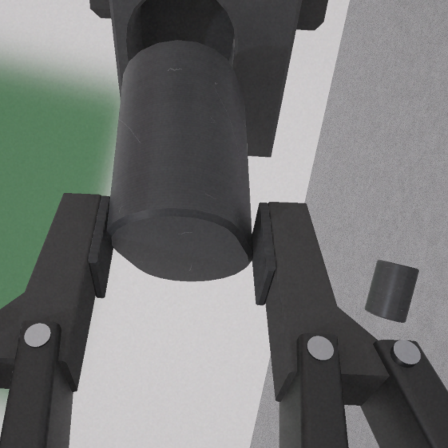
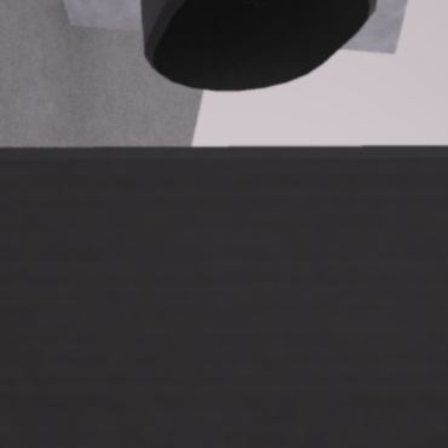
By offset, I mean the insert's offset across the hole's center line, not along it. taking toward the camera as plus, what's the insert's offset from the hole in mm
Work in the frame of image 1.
-1.5 mm
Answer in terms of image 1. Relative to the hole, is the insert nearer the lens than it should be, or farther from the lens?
Farther
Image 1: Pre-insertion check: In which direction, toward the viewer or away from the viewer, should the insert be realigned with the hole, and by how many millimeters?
Toward the viewer, 1.5 mm
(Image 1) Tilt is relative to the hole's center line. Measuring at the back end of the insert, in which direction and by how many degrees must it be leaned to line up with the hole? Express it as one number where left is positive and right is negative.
+6°
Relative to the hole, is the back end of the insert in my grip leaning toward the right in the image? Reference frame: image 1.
Yes
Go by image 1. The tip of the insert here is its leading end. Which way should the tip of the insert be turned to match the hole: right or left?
Right
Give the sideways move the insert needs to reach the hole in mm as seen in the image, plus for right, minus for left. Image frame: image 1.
-3.0 mm
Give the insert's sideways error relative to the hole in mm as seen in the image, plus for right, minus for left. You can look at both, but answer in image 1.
+3.0 mm
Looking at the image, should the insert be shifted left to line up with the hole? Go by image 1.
Yes
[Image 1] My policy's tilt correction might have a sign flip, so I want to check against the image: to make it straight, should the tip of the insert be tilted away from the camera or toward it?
The tip should be tilted away from the camera.
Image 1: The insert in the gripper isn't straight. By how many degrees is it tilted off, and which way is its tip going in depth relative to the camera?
14°, tip toward the camera
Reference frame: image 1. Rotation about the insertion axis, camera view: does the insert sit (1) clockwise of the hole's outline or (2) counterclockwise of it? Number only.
2
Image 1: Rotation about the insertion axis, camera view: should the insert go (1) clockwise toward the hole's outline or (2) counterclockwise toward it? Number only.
1
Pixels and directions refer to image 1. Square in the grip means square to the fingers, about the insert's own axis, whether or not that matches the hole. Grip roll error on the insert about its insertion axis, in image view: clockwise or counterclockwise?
counterclockwise
